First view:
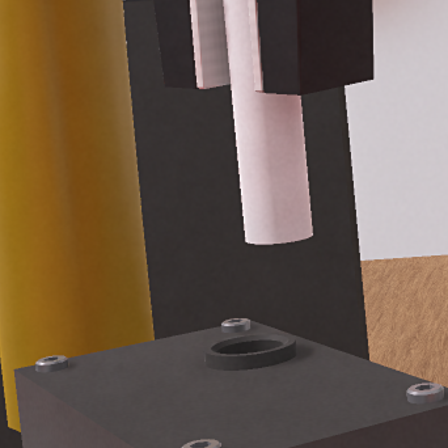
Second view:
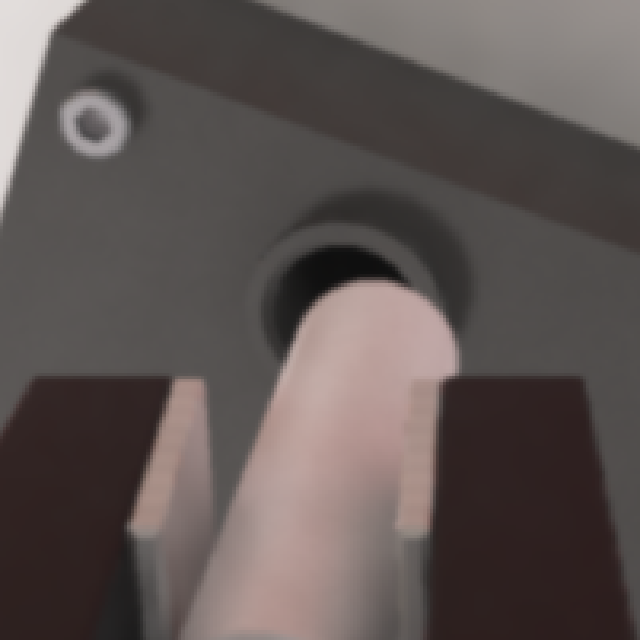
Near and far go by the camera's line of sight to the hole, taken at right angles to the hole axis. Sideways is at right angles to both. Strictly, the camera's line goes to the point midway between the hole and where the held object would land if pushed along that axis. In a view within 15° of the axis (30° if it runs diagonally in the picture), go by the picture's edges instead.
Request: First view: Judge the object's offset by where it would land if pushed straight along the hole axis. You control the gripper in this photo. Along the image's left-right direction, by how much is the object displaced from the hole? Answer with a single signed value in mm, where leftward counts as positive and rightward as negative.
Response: -6.9 mm
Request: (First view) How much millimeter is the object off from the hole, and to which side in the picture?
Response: 6.9 mm to the right
